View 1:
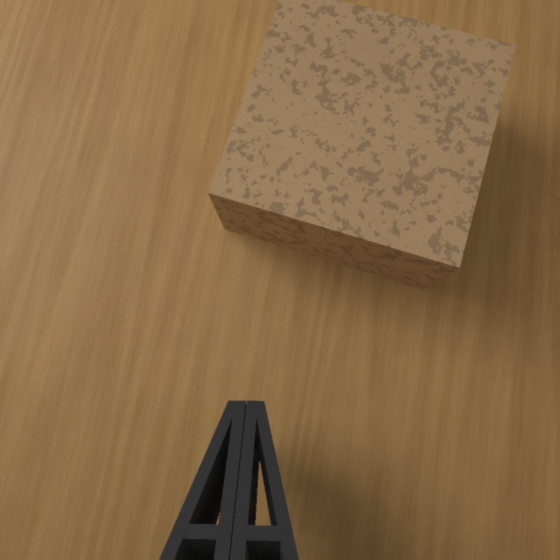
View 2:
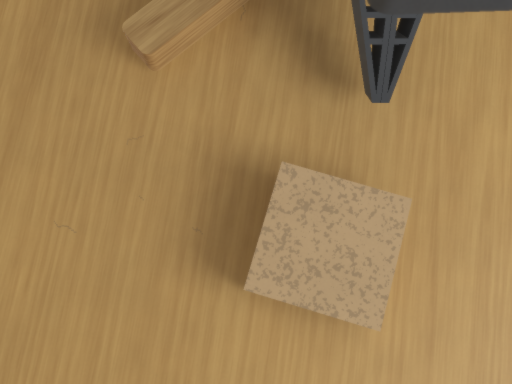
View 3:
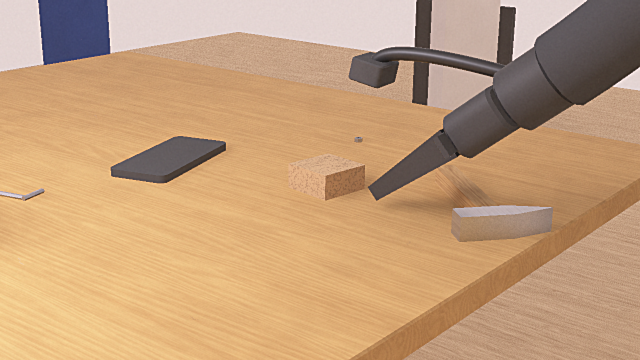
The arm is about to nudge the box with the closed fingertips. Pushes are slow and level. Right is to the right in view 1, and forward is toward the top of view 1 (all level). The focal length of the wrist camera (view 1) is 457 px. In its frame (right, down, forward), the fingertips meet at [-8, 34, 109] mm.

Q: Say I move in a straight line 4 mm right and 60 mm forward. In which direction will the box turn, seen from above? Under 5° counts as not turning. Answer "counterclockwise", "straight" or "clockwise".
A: clockwise

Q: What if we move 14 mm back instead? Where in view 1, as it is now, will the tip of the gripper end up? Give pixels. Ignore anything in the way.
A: [247, 482]

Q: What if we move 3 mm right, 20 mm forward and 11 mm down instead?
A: [263, 340]
